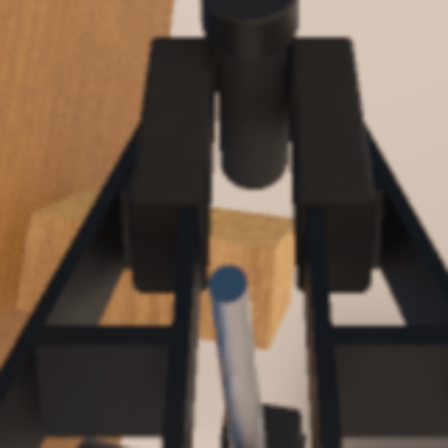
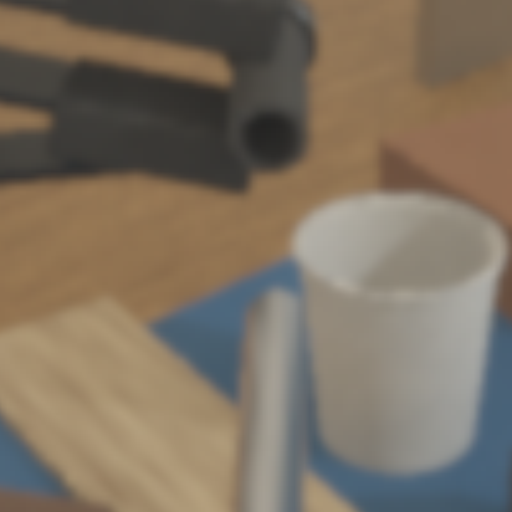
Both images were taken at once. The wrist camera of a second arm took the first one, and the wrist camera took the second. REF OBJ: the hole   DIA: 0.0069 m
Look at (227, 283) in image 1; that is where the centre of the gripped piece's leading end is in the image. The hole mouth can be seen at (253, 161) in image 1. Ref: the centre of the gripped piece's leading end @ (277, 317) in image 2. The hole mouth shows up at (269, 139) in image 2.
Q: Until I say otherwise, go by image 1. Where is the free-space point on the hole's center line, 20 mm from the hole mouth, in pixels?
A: (256, 252)
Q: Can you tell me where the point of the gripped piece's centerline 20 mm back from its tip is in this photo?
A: (237, 363)
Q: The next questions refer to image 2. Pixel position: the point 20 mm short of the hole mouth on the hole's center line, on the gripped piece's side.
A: (269, 226)
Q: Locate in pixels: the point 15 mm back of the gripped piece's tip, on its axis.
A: (273, 400)
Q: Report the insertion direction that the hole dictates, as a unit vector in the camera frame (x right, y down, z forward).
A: [-0.02, -0.35, 0.94]
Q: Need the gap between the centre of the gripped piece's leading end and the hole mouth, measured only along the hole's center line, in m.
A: 0.030
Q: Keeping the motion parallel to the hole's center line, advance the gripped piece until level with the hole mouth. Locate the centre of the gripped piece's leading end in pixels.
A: (276, 175)
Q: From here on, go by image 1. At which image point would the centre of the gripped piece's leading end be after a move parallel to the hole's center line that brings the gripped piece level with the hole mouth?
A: (221, 152)
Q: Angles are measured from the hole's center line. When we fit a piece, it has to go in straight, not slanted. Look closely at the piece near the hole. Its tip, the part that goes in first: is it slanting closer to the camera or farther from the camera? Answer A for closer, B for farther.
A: B
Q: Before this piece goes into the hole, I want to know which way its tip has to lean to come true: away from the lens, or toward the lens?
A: Toward the lens
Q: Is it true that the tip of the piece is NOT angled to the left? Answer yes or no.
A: no
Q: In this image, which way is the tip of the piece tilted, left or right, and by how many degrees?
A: Left, 3 degrees
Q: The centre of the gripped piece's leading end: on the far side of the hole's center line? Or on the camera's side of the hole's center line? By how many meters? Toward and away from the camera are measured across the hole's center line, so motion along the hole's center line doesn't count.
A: 0.002 m to the far side
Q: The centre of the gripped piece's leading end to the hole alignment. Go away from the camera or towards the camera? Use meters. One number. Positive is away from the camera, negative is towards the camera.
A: -0.002
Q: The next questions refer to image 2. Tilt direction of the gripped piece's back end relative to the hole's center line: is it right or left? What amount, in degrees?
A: 2° left
